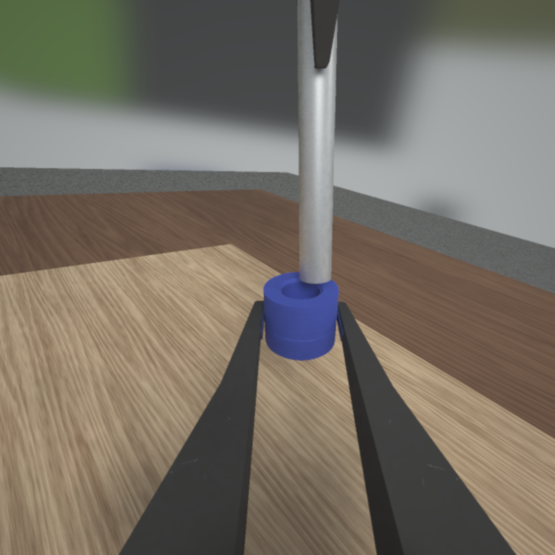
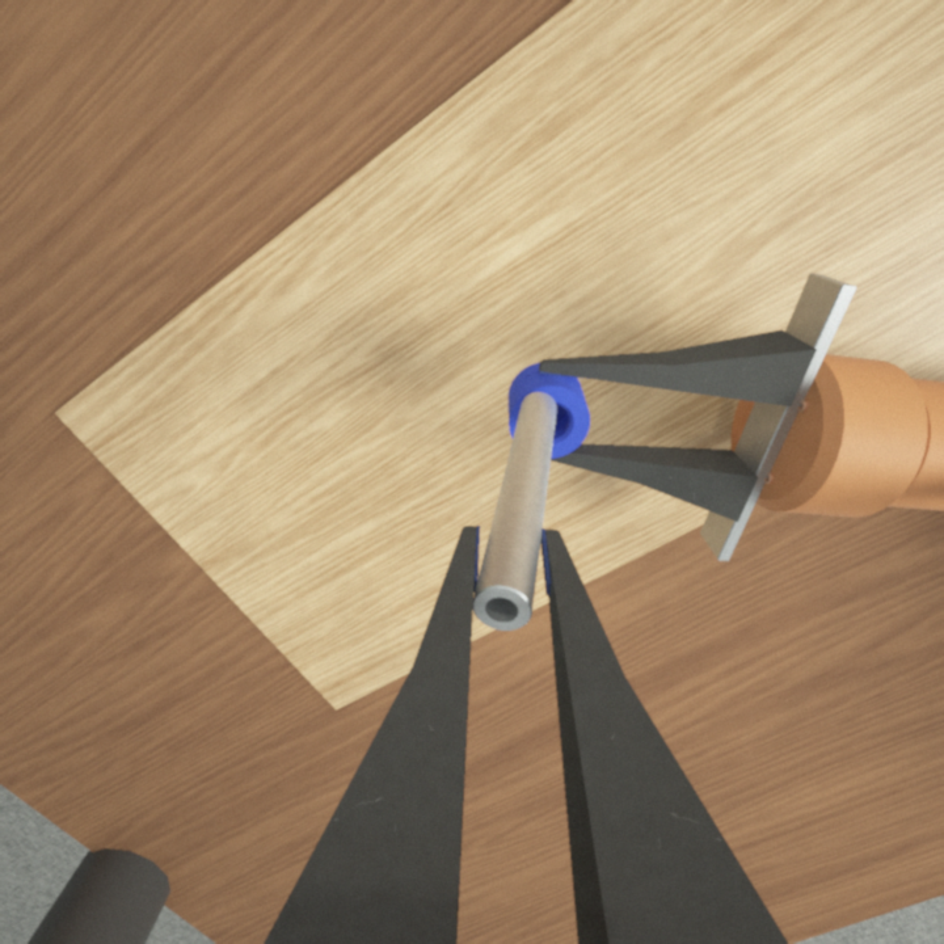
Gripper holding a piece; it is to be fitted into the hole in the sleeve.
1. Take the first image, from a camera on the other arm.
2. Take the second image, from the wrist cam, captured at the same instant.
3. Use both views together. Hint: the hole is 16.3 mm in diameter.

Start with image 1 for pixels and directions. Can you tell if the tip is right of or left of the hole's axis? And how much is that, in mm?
6 mm right

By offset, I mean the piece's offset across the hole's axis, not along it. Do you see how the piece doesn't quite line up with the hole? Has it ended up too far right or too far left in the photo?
It's ended up too far right.

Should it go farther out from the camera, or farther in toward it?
Farther in toward the camera, 6 mm.

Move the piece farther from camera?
No

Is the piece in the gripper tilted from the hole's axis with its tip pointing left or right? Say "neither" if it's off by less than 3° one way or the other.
neither

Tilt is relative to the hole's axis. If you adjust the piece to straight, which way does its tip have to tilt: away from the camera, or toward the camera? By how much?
Away from the camera, 8 degrees

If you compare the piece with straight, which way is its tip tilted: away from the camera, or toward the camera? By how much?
Toward the camera, 8 degrees
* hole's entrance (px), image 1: (300, 287)
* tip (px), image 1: (315, 278)
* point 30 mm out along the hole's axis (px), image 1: (301, 218)
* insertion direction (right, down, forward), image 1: [0.02, 0.90, 0.44]
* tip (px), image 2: (538, 408)
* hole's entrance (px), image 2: (549, 423)
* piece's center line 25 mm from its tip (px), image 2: (533, 438)
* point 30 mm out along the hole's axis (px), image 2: (556, 462)
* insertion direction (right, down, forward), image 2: [0.04, -0.52, 0.85]
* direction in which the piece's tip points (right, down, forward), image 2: [0.18, -0.51, 0.84]
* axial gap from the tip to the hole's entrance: 2 mm
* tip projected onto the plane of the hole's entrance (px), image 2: (538, 406)
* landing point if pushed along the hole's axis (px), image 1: (315, 281)

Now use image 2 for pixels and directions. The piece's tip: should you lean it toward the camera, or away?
toward

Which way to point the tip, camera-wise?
Toward the camera.
